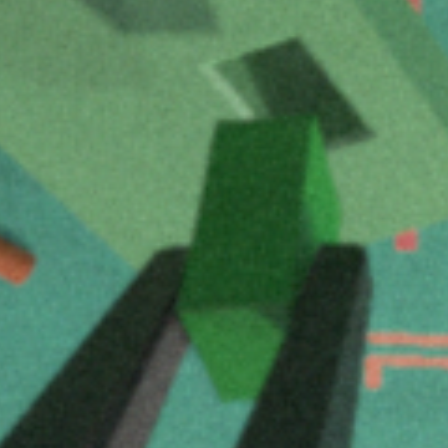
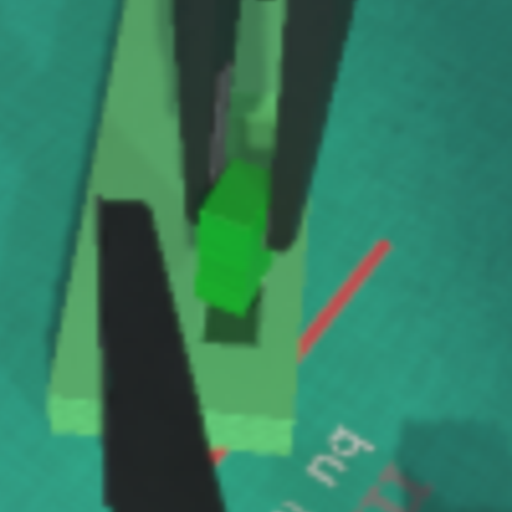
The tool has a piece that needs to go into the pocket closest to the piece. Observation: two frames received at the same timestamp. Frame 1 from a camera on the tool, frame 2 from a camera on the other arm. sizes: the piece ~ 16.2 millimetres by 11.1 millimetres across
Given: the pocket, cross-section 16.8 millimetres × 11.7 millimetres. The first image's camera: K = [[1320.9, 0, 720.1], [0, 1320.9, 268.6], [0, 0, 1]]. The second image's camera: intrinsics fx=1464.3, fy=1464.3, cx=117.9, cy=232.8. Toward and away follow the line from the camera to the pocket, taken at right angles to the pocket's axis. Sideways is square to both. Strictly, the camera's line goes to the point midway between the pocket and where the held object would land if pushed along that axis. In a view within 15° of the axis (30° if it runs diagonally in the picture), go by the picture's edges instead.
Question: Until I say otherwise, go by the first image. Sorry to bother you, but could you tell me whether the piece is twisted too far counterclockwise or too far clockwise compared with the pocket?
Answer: Clockwise
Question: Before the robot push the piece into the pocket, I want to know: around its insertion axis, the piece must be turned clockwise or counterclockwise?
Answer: Counterclockwise
